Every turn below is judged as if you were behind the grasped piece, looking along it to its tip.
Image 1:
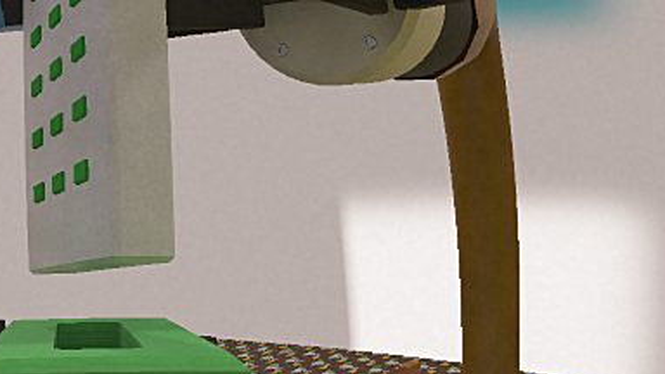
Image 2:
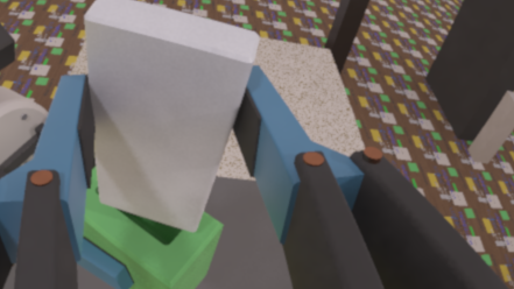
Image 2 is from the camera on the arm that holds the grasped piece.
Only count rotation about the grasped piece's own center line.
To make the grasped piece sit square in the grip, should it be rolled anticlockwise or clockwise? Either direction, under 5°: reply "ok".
anticlockwise
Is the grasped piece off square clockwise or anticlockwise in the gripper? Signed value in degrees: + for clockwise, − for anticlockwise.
22
